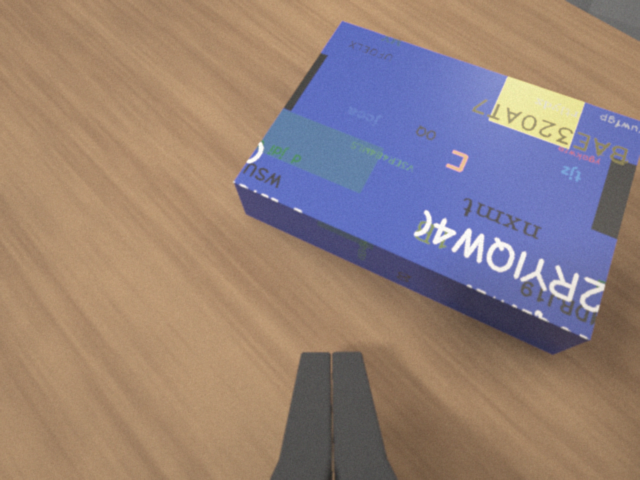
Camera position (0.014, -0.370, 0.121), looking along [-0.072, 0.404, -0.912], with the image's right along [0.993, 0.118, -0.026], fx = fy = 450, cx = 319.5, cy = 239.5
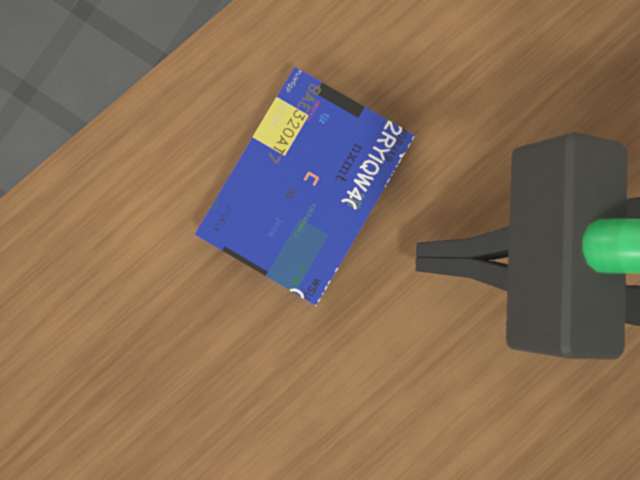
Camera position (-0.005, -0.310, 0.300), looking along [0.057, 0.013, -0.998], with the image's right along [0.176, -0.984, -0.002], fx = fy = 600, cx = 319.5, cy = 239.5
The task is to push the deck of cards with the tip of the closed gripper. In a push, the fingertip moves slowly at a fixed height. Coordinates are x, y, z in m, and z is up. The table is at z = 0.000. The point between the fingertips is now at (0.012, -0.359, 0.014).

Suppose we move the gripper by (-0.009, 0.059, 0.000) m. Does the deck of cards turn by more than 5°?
Yes

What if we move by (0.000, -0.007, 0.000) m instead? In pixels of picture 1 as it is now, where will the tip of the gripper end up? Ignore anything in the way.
(328, 422)

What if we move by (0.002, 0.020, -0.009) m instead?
(348, 317)
